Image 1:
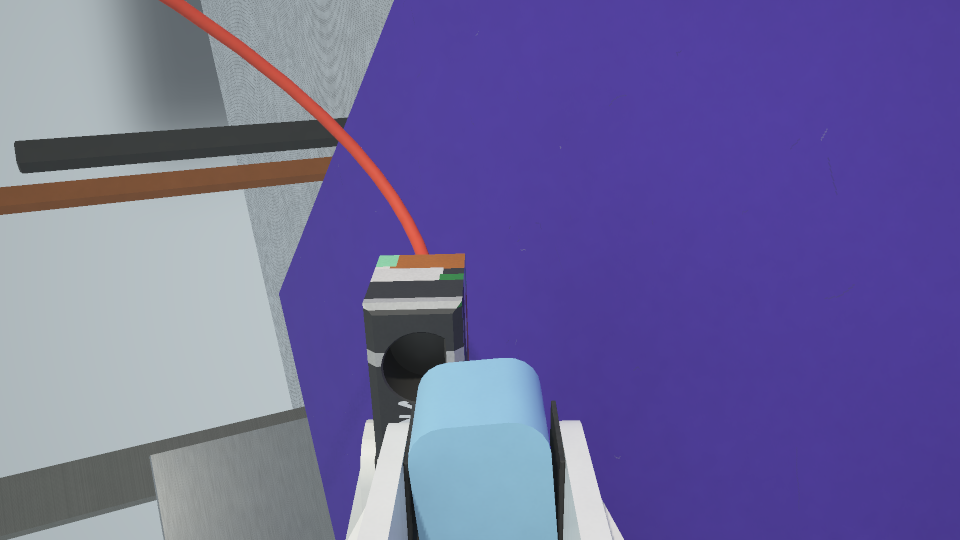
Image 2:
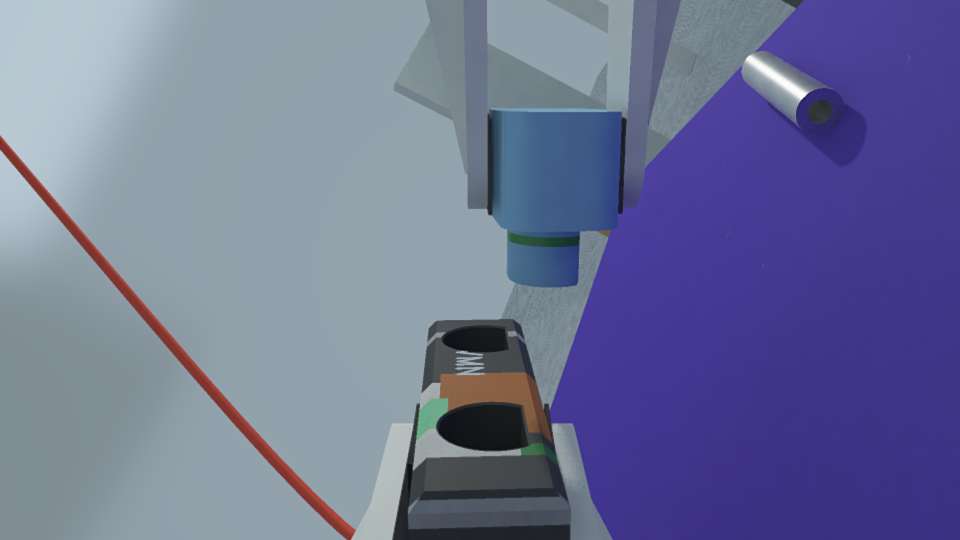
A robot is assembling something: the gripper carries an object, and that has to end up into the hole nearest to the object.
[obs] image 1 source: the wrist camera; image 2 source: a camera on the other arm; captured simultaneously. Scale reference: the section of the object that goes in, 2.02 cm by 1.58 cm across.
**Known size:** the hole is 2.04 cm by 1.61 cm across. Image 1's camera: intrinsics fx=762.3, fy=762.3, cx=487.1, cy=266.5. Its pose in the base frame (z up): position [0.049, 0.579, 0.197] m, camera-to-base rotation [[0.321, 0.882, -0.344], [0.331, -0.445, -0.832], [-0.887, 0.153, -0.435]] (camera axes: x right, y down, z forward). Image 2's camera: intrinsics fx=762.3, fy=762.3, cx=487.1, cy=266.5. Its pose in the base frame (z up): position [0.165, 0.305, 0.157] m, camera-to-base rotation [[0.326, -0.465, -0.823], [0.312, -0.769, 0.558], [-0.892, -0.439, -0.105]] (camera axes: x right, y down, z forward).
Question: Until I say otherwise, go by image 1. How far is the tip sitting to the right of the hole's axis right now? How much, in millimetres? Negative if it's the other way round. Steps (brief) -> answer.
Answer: Tip at (483, 402), hole at (422, 369)
Gap along the axis ≈ 15.5 mm
Pushed straight in, it lands at (483, 370)
Its miss has a component of 61.3 px to the right
Scale that way ≈ 3.87 px/mm
Offset = 61.3 / 3.87 = 15.8 mm
Answer: 15.8
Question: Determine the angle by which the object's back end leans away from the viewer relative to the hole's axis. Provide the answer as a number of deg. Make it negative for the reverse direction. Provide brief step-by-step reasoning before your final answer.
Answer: Tip at (483, 402)
30 mm back along its center line: (484, 478)
If it were straight, that would be at (483, 480)
The difference has a component of 1.5 px toward the viewer
At about 4.1 px/mm, that's 1.5 / 4.1 = 0.4 mm
Its back end leans asin(0.4 / 30) = 1° that way, so its tip points away from the viewer
Answer: -1
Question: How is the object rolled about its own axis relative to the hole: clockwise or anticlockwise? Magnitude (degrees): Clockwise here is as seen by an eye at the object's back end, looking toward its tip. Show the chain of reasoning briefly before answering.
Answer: Across its tip, its midline runs from (452, 405) to (514, 399)
Matched to the hole, that would run from (452, 403) to (515, 401)
So it's rolled about 4° anticlockwise
Answer: anticlockwise, 4°
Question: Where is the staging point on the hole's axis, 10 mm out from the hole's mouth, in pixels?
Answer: (419, 388)
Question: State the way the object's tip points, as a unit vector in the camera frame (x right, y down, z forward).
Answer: [-0.01, -0.35, 0.94]
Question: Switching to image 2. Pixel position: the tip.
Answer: (547, 277)
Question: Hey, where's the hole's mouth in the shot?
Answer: (483, 338)
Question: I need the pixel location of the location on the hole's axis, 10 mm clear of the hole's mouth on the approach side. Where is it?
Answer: (483, 299)
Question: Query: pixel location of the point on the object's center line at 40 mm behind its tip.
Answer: (551, 111)
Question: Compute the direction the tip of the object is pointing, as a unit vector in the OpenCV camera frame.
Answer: [0.00, 0.98, 0.22]
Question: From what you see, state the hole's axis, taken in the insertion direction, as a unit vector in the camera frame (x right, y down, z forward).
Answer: [0.01, 0.97, 0.23]
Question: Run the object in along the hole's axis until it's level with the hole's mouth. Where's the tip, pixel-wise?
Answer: (546, 338)
